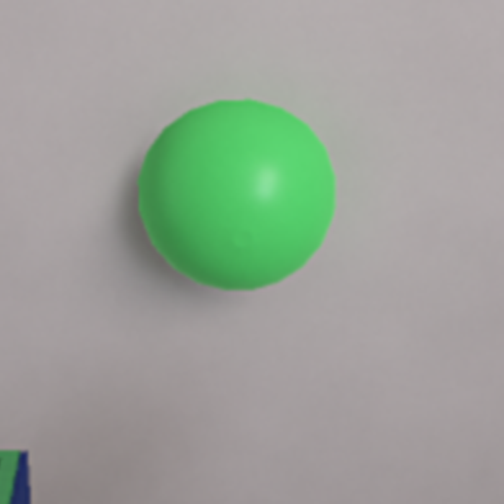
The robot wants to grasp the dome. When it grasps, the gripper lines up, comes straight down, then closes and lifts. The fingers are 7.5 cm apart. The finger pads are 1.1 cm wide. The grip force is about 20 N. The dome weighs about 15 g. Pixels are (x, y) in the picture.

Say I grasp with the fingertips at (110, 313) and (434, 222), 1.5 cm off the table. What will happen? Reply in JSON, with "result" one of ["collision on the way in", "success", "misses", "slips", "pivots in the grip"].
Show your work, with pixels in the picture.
Way in: clear.
The fingers overlap it by 0.6 cm from their tips.
They meet a corner or a slope.
That's too steep for friction to hold.
Answer: {"result": "slips"}
